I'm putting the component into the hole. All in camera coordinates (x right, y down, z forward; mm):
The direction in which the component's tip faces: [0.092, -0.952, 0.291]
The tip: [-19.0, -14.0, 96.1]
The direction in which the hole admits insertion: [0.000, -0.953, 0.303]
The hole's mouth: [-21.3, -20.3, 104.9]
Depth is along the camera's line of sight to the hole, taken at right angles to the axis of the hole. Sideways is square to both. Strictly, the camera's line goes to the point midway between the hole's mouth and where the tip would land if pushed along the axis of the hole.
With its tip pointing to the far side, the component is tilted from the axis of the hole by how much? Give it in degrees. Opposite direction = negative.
-2

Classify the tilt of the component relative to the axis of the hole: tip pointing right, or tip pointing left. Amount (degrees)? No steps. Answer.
5 degrees right

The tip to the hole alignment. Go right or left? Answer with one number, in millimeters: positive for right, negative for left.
-0.9

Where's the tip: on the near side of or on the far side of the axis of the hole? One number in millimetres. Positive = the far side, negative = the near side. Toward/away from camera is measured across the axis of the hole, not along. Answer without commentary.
-6.9
